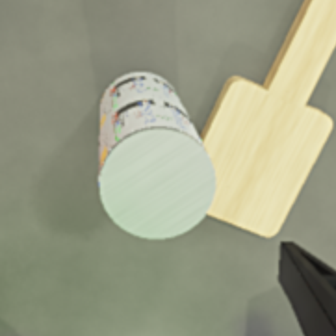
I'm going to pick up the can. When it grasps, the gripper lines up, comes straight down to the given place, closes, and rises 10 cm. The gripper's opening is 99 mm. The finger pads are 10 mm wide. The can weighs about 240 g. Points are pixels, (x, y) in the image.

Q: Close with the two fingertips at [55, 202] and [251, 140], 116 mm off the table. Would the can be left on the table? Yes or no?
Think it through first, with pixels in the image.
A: Way in: clear.
The fingers overlap it by 18 mm from their tips.
Width at the pads: 52 mm
Once gripped, the pads press on it head-on.
Weight: about 240 g
Center of mass: [147, 140], 1 mm horizontally from the middle of where it's gripped
The pads can hold that.
Answer: No
